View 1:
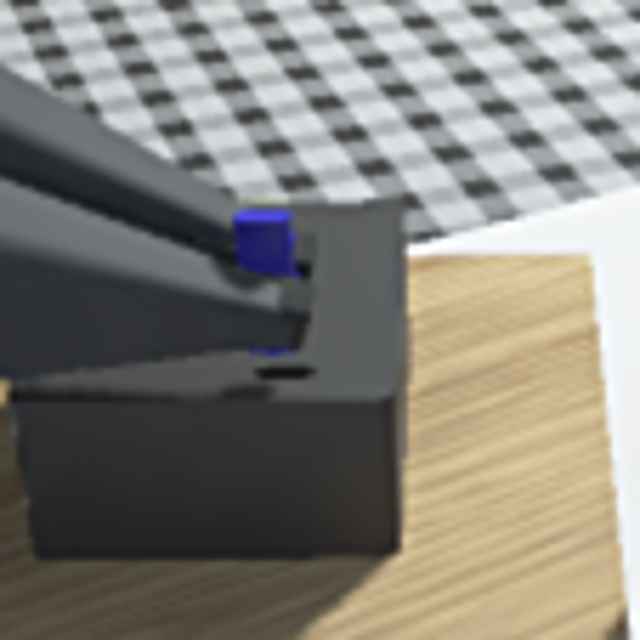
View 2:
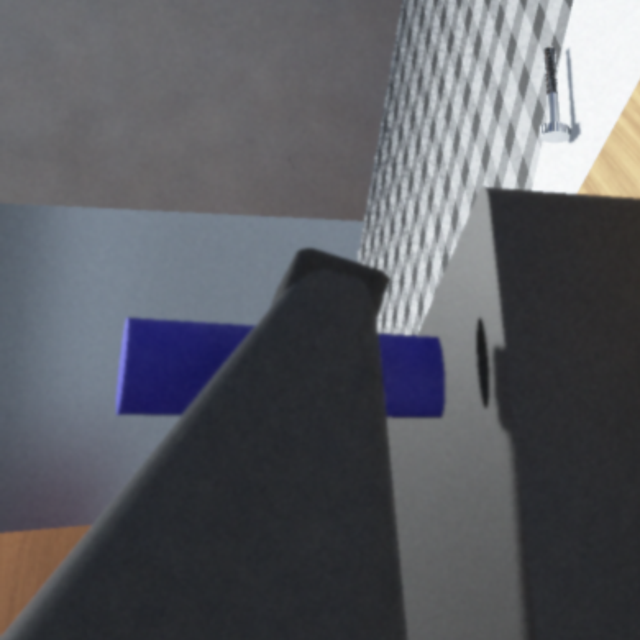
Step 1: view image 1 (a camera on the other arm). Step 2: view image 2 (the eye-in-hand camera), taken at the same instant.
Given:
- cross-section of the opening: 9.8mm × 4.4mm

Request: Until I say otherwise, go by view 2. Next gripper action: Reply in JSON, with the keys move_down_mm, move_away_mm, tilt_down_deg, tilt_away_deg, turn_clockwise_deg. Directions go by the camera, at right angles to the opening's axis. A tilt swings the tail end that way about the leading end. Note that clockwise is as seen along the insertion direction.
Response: {"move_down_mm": -1.3, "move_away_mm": 0.6, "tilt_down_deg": 4, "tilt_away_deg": 7, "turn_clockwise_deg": 1}
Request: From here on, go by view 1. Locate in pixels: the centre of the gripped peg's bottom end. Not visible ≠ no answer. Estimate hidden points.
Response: [273, 348]
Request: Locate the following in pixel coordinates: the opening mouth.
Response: [284, 372]
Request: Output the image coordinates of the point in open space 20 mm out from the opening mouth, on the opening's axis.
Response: [276, 258]
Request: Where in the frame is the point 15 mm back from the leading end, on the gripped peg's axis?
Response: [266, 270]
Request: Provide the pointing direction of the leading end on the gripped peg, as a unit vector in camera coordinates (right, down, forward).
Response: [0.02, 0.73, 0.68]
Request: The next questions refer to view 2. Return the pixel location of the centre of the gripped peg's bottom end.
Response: [439, 376]
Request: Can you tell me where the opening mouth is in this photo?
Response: [482, 362]
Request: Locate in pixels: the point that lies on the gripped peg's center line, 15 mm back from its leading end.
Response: [264, 370]
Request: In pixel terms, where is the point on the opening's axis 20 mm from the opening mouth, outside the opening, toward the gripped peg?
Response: [250, 367]
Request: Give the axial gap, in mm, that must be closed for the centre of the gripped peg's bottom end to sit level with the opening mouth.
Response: 4.2 mm
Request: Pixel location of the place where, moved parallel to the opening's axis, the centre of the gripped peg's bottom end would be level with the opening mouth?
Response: [483, 375]
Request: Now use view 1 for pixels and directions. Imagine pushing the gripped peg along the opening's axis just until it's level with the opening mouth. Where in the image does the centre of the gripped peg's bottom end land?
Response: [275, 372]
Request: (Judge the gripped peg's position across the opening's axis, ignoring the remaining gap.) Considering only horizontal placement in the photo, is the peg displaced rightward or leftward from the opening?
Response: It's displaced leftward.
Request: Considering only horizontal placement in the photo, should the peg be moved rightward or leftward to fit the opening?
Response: It should be moved rightward.
